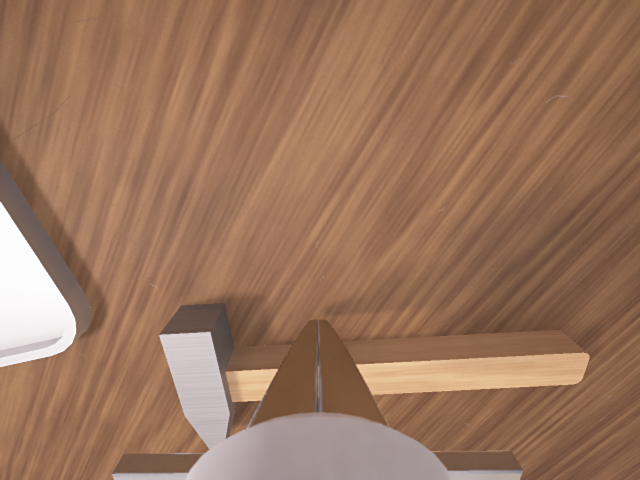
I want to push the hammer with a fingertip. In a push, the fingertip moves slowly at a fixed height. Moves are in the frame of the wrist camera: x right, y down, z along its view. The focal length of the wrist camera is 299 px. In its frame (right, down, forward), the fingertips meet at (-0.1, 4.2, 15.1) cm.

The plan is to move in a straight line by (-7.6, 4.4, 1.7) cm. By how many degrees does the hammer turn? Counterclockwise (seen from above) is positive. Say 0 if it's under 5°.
0

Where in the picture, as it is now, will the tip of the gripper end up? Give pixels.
(183, 393)
